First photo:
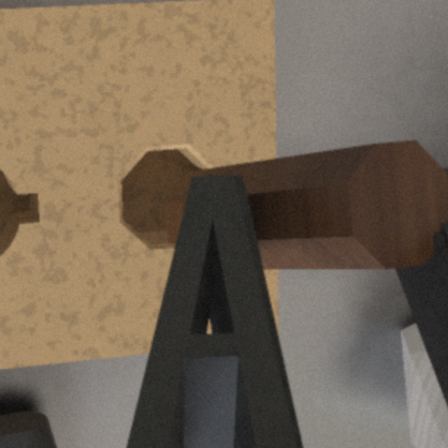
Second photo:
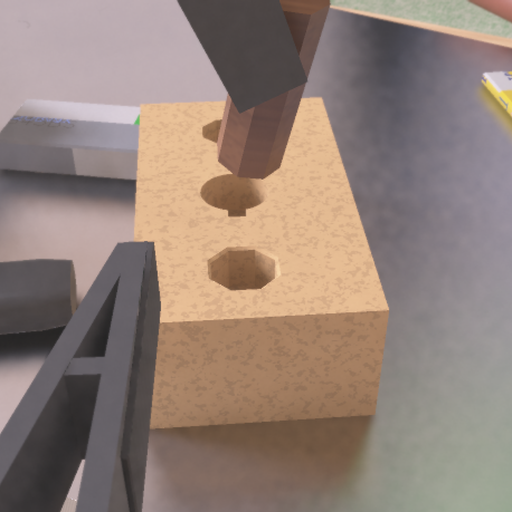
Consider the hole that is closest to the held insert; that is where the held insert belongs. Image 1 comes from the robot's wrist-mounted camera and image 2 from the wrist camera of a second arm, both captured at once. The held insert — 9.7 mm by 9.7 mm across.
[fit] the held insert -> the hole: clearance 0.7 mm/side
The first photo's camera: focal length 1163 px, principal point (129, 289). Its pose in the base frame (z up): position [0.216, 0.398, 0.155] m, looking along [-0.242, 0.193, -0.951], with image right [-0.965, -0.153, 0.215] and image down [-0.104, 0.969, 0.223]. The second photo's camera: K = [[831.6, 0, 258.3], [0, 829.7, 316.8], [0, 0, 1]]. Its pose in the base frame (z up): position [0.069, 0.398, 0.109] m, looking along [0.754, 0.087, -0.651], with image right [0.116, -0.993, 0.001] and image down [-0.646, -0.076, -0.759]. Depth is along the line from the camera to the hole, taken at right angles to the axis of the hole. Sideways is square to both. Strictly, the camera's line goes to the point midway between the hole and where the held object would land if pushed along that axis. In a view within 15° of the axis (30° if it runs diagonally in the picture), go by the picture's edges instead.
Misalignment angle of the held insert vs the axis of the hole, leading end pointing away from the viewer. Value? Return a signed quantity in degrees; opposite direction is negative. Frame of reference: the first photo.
-7
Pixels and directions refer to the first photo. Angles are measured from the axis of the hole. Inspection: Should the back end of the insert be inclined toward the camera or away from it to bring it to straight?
The back end should be inclined 7° toward the camera.
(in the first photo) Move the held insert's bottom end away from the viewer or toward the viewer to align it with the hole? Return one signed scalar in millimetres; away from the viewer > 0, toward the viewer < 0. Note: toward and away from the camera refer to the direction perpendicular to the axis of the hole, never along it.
+1.6
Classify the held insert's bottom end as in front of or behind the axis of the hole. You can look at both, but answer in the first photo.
in front
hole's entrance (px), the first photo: (169, 197)
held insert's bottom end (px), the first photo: (208, 218)
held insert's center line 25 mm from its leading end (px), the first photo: (367, 206)
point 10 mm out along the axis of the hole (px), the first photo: (192, 210)
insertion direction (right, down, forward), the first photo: [-0.22, -0.22, 0.95]
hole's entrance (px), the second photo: (243, 267)
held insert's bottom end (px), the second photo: (248, 155)
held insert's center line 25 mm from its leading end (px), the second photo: (284, 16)
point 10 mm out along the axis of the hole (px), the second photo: (243, 217)
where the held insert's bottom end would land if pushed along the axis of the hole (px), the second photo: (249, 262)
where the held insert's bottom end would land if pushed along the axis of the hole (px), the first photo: (158, 189)
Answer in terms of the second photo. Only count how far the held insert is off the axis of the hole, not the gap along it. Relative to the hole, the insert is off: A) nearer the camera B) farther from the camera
B
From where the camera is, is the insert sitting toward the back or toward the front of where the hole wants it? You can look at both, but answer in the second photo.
back
